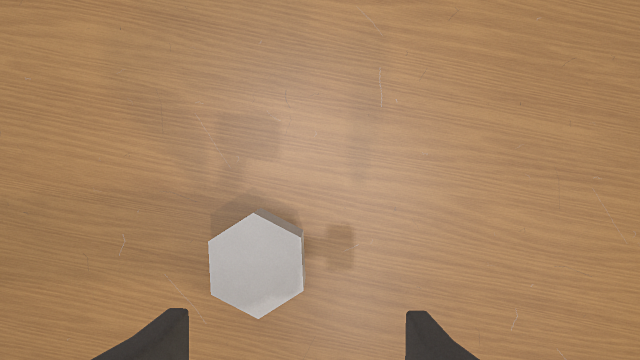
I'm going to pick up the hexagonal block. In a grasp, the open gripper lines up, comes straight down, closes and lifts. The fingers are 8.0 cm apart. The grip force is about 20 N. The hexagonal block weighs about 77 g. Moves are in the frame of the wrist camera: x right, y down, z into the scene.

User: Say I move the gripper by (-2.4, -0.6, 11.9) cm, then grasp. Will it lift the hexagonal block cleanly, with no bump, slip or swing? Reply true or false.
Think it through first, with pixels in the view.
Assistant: Open fingertips: (212, 259) and (331, 260)
Their height above the table: 0.9 cm
Way in: clear.
The fingers overlap it by 2.0 cm from their tips.
Width at the pads: 5.7 cm
Once gripped, the pads press on it head-on.
Weight: about 77 g
Center of mass: (259, 260), 0.1 cm horizontally from the middle of where it's gripped
The pads can hold that.
Answer: true

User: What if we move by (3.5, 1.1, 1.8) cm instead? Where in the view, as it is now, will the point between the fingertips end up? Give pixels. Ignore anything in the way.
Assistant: (384, 349)

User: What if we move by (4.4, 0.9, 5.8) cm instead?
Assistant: (389, 311)

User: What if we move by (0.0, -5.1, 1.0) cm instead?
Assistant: (298, 200)
